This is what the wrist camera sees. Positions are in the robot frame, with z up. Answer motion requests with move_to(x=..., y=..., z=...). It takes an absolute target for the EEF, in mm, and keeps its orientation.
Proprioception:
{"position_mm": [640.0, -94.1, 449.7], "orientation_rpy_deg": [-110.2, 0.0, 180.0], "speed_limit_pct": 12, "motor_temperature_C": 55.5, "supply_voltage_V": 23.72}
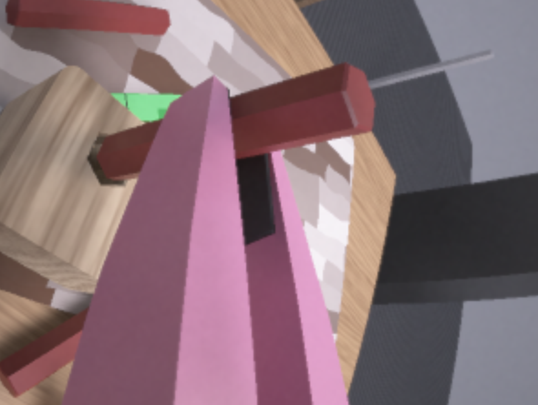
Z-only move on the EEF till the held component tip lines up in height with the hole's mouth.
move_to(x=640.0, y=-94.1, z=445.8)
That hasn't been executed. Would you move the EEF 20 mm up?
move_to(x=640.0, y=-94.1, z=469.7)
